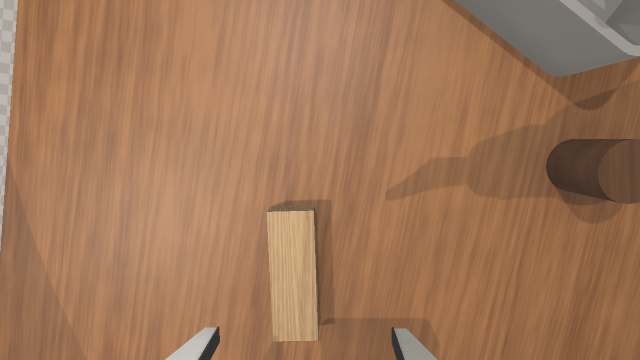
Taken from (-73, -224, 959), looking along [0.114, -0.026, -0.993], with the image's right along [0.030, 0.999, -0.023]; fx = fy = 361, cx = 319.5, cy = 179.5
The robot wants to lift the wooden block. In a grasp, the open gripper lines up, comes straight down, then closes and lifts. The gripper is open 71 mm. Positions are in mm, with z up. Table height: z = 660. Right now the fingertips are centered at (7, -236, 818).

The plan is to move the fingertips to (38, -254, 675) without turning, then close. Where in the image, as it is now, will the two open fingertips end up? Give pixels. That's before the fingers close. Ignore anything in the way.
(252, 275) and (338, 275)

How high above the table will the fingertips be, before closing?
15 mm

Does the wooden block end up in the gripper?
Yes.

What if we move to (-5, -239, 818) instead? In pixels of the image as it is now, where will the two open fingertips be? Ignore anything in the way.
(208, 305) and (381, 305)

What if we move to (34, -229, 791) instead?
(253, 354) and (396, 355)
